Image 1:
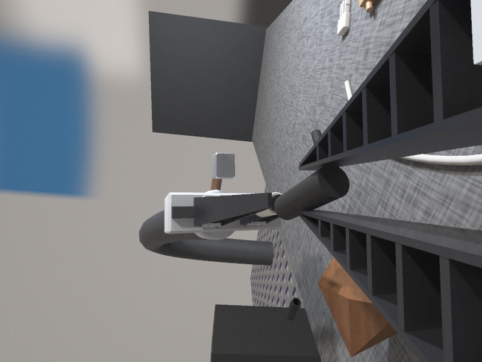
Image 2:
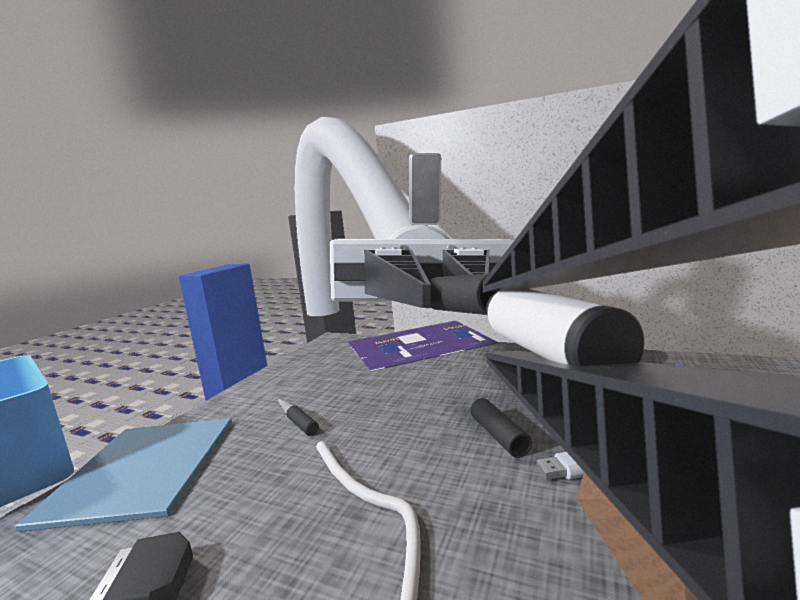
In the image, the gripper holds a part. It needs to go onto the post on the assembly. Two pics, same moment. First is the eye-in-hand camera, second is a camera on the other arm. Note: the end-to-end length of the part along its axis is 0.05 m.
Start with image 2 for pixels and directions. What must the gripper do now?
Swing the part's back end 9 degrees toward the top of the picture and 7 degrees to the far side, pivoting on its leading end. Shift the part 3.8 mm toward the bottom of the picture and 4.2 mm to the near side. Then slide it straight on.
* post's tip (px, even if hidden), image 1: (282, 201)
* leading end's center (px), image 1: (285, 207)
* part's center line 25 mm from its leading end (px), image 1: (305, 196)
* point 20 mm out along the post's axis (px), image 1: (293, 197)
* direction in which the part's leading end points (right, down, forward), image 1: [-0.27, 0.33, 0.90]
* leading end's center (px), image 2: (495, 294)
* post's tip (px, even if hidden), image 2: (495, 305)
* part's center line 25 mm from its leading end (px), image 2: (463, 294)
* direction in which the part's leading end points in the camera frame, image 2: [0.34, 0.02, -0.94]
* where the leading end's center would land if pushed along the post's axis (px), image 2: (509, 298)
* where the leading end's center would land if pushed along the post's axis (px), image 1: (279, 209)
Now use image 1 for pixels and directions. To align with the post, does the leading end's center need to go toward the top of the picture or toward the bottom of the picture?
up
